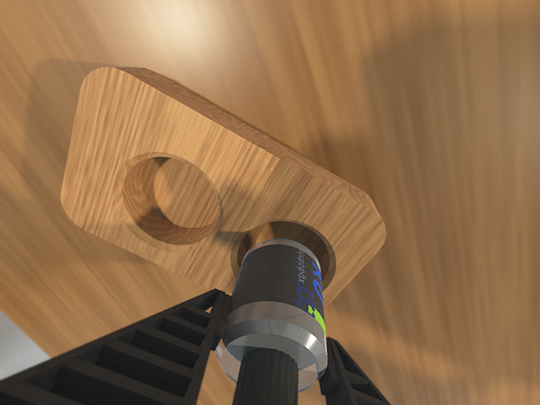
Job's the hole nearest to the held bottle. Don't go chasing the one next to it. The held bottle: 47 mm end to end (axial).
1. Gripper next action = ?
It's lined up and straight, so guide it straight in.
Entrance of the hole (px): (282, 264)
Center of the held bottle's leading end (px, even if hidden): (281, 267)
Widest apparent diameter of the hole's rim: 94 px
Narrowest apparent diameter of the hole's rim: 75 px
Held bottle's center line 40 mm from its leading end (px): (266, 390)
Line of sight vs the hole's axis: 39°
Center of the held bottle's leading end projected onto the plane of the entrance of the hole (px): (281, 267)
